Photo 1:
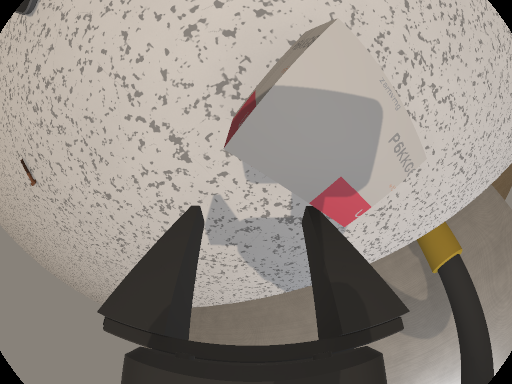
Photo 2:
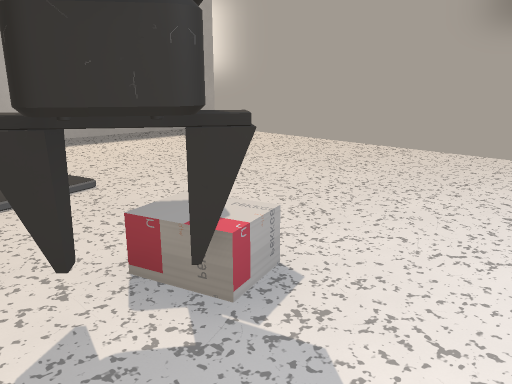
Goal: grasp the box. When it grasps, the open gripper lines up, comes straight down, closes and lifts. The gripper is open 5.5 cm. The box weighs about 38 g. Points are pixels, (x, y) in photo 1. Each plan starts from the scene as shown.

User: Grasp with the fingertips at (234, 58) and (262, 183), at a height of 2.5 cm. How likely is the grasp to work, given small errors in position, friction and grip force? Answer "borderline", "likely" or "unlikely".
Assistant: unlikely

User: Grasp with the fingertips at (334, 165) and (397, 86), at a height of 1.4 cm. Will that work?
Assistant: No.
